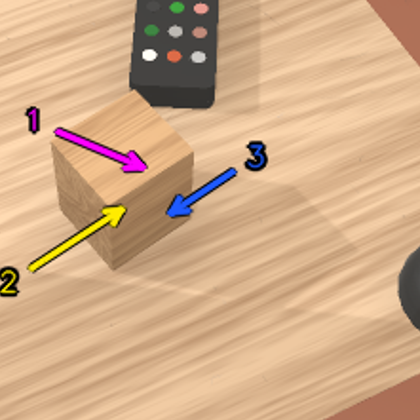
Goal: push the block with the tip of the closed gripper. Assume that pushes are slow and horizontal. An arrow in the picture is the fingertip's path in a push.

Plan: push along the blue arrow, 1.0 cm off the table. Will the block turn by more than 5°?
Yes.
